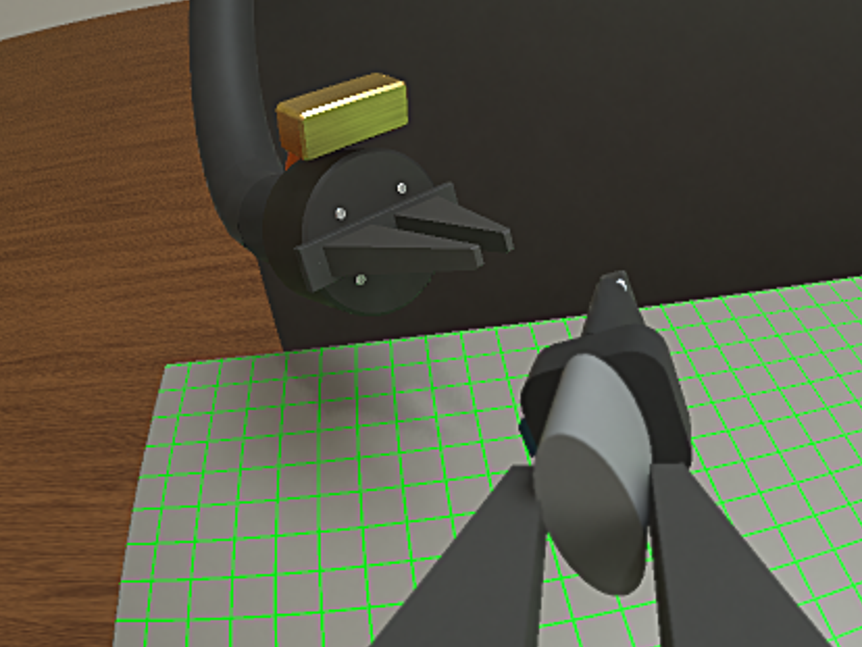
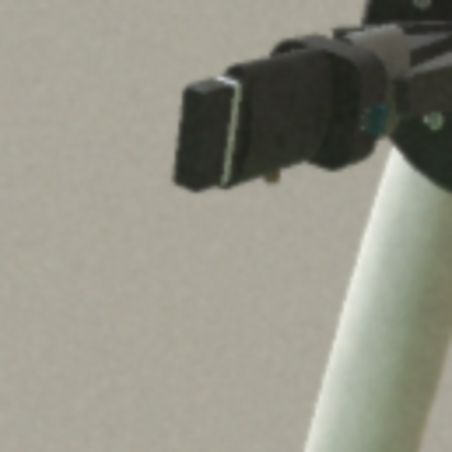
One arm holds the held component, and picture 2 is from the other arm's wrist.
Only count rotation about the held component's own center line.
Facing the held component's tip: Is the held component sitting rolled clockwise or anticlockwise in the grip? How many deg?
clockwise, 18°
